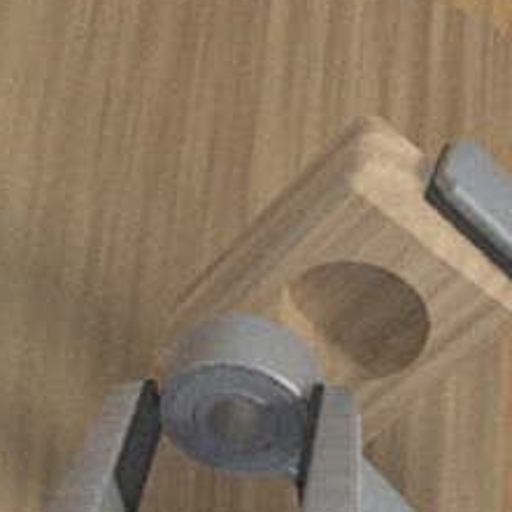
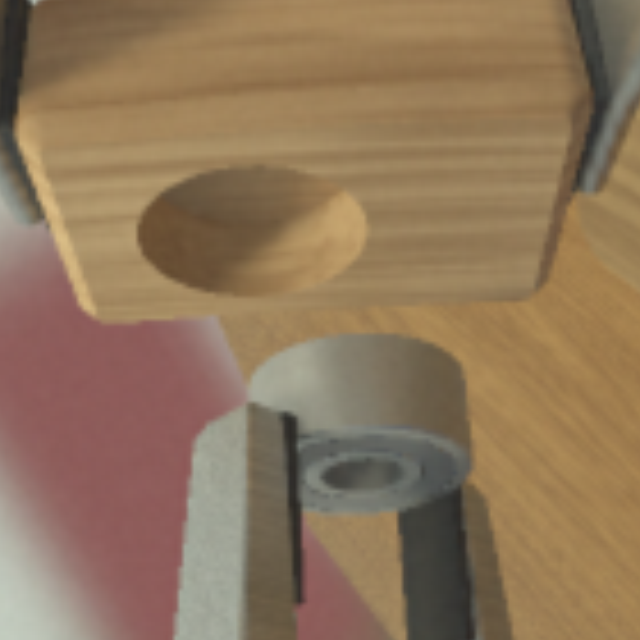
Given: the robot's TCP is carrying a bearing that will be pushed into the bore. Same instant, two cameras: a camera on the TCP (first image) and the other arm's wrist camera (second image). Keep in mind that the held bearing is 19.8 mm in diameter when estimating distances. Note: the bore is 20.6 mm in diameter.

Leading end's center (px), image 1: [247, 375]
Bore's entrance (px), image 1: [353, 323]
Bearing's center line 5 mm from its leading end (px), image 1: [241, 401]
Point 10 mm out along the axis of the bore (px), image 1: [345, 372]
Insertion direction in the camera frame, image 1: [0.00, -0.55, 0.84]
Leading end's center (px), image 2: [356, 386]
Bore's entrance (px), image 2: [252, 236]
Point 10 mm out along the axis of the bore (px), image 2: [254, 332]
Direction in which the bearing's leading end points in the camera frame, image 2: [-0.04, -0.93, 0.37]
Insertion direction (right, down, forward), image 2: [-0.03, -0.93, 0.37]
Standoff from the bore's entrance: 11.1 mm
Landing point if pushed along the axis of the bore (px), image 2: [349, 284]
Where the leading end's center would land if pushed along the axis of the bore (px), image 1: [261, 321]
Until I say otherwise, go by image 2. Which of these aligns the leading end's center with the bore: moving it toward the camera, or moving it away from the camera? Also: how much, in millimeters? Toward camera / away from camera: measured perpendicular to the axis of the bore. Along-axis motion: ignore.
9.0 mm toward
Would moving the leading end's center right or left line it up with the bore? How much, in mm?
8.7 mm left
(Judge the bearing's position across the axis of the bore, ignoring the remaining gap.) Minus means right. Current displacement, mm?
-8.7 mm
